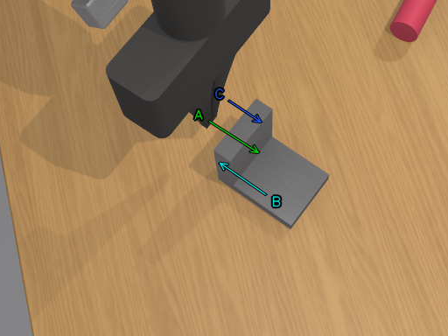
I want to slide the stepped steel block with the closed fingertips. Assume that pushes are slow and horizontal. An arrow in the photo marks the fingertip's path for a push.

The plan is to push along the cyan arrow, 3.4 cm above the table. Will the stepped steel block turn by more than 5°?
Yes
